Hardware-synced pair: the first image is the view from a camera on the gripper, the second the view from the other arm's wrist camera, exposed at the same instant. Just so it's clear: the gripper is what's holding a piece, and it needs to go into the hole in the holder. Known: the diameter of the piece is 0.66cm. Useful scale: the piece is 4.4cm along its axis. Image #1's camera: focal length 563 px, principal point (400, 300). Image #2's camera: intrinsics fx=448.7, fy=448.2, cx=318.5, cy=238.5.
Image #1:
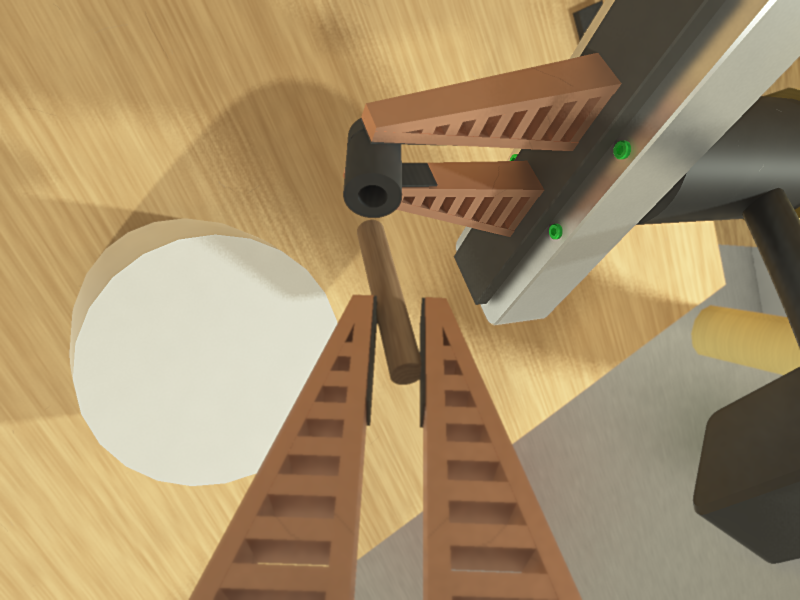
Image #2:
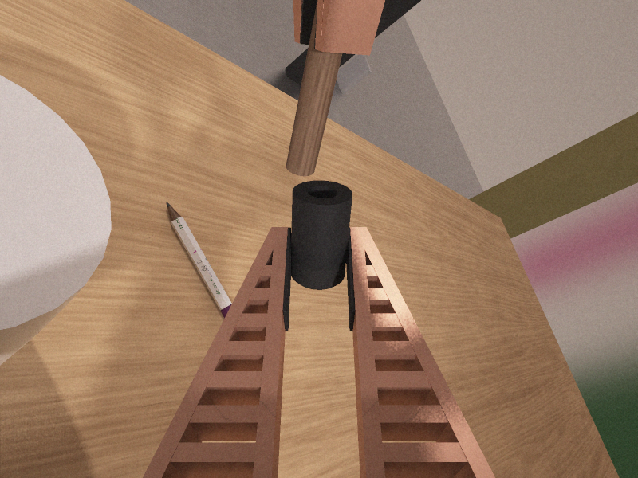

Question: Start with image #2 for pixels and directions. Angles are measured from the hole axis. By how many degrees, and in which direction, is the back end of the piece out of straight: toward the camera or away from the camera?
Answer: 8°, toward the camera
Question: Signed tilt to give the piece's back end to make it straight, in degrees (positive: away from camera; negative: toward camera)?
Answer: +8°
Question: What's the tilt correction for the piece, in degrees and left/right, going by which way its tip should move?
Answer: 9° right
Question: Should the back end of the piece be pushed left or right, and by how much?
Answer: Left, 9°
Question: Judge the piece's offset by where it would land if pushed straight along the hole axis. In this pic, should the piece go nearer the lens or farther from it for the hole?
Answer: Farther
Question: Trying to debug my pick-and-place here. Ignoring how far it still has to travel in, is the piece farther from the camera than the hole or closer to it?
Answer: Closer
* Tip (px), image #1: (370, 230)
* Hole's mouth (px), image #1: (372, 196)
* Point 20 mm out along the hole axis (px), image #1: (370, 258)
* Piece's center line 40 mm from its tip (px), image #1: (403, 359)
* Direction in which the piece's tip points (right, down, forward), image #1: [-0.19, -0.70, 0.69]
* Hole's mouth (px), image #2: (322, 192)
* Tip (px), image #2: (300, 168)
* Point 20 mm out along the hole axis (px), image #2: (327, 105)
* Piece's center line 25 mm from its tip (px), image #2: (324, 56)
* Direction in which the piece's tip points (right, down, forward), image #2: [-0.21, 0.77, 0.61]
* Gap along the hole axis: 6 mm
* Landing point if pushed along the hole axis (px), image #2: (299, 192)
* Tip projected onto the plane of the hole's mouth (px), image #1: (371, 213)
